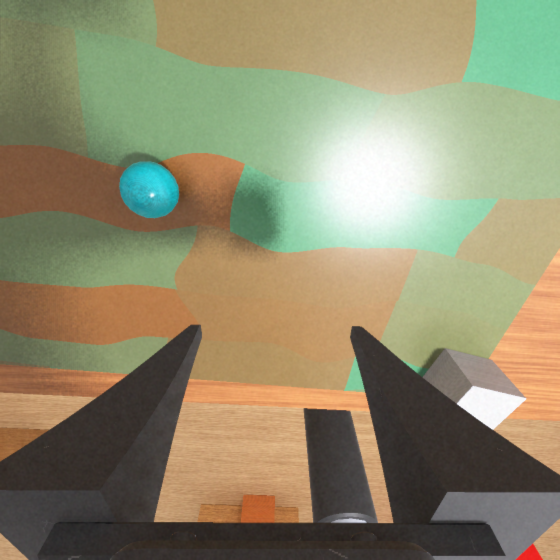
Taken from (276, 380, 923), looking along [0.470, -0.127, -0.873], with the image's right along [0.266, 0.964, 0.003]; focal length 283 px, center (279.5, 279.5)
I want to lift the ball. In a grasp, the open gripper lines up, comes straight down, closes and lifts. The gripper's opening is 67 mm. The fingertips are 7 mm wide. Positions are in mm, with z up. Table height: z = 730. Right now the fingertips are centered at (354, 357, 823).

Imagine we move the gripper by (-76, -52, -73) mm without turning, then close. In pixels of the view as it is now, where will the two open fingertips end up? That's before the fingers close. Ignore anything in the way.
(94, 166) and (212, 168)

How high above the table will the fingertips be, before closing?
20 mm

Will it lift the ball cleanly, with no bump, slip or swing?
No
